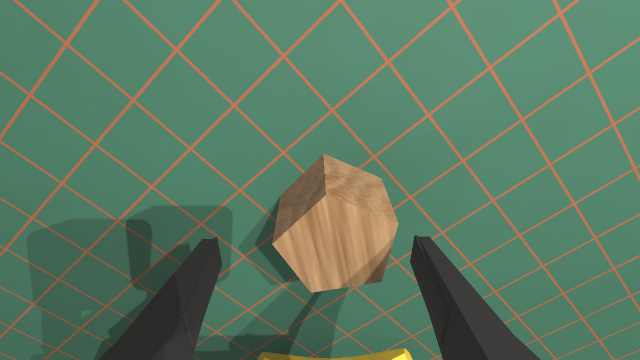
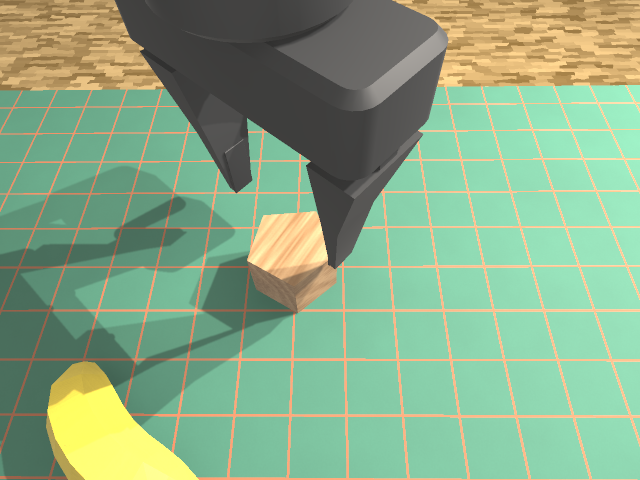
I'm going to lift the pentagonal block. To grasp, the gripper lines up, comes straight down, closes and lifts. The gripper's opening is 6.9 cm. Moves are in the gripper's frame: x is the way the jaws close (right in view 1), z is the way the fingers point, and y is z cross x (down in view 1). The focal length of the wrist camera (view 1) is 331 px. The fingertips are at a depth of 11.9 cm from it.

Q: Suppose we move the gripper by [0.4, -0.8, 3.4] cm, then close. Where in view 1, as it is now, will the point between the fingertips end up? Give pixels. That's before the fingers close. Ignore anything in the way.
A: [323, 183]

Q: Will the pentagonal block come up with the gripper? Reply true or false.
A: true
